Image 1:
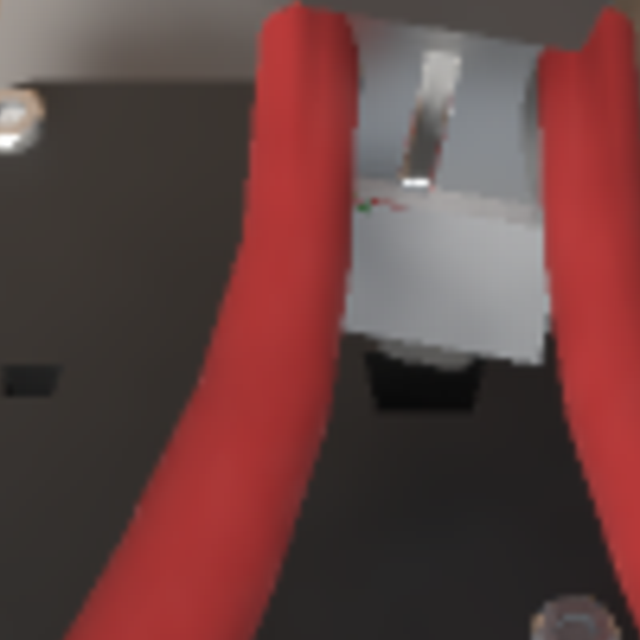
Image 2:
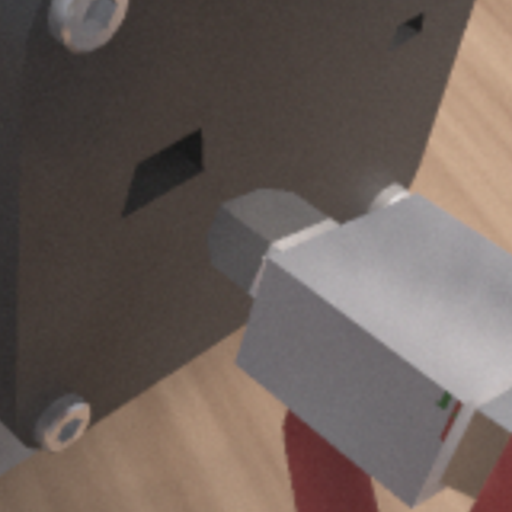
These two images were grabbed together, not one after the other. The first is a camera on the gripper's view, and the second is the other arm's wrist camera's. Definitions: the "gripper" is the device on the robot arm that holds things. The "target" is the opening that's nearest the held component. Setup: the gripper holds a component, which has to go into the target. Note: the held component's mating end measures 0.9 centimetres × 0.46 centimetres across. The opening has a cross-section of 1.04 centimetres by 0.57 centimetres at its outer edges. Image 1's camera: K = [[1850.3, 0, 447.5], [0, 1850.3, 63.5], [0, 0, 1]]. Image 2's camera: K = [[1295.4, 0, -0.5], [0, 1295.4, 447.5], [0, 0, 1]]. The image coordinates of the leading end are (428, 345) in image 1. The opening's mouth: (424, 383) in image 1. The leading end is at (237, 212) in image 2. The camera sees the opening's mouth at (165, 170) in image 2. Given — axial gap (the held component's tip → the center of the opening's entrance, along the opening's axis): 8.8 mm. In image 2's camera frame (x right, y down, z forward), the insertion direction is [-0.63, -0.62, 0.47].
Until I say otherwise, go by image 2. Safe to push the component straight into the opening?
No. Swing the component's tail end 3 deg away from the camera, pivoting on its leading end. Turn it 10 deg counterclockwise, as seen from its tail end. Move the component 0.8 mm down in the image and 1.4 mm away from the camera. Then guide it straight in.
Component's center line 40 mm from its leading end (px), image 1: (450, 38)
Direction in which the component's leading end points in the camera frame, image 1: [-0.04, 0.59, 0.81]
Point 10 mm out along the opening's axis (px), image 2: (246, 232)
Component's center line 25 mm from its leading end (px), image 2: (471, 384)
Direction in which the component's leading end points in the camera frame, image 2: [-0.60, -0.61, 0.52]
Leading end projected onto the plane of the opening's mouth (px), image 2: (165, 158)
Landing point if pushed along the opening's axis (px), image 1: (428, 400)

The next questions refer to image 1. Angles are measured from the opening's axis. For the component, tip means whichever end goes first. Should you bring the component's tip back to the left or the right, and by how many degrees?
The right, 2°

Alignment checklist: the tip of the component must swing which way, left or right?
right
